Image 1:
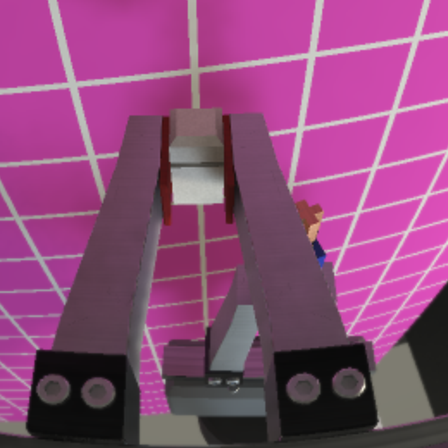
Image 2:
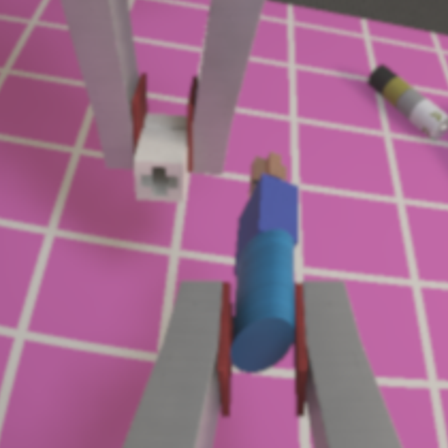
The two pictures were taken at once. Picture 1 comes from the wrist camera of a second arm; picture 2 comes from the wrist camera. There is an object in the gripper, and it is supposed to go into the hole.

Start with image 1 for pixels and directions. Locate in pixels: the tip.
[307, 212]
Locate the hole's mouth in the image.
[198, 185]
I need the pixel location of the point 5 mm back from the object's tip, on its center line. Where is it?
[305, 221]
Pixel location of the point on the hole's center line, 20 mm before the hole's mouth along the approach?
[199, 223]
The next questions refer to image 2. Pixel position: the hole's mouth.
[159, 181]
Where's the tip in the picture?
[269, 165]
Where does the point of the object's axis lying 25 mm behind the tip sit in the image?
[266, 227]
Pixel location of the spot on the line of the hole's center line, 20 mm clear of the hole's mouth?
[149, 228]
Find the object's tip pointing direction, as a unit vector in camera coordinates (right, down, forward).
[-0.01, -0.54, 0.84]
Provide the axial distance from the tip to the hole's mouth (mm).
2.5 mm
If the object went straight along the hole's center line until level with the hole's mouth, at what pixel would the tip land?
[269, 159]
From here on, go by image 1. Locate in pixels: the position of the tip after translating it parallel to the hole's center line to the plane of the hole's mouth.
[308, 207]
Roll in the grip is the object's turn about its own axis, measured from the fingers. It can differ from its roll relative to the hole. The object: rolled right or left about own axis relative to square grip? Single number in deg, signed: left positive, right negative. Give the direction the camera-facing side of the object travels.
-22.7
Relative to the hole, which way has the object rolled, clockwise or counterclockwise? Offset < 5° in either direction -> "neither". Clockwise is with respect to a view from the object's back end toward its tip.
Clockwise
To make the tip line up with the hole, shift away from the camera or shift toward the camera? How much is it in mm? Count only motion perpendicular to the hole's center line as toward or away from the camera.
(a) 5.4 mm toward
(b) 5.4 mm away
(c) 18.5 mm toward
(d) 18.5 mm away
b
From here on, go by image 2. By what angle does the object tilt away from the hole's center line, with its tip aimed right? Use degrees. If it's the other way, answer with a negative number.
0.9
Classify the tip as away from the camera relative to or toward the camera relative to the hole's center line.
Toward
